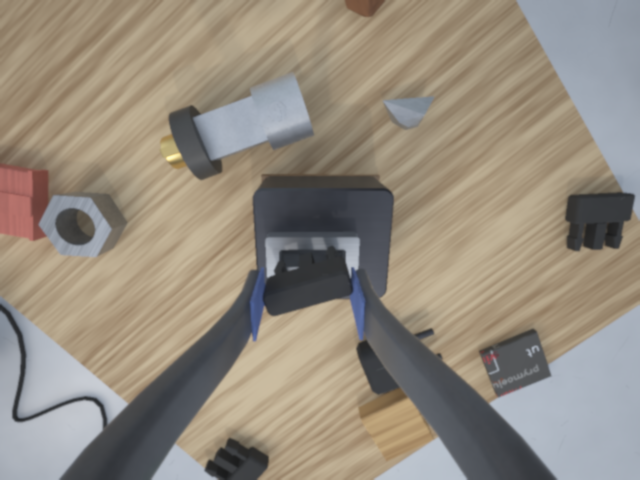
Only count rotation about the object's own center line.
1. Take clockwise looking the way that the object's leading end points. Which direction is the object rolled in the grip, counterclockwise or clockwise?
counterclockwise

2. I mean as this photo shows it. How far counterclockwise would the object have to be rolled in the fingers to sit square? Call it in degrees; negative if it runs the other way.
-17

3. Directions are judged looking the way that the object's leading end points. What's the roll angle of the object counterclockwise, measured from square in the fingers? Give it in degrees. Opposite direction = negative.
17
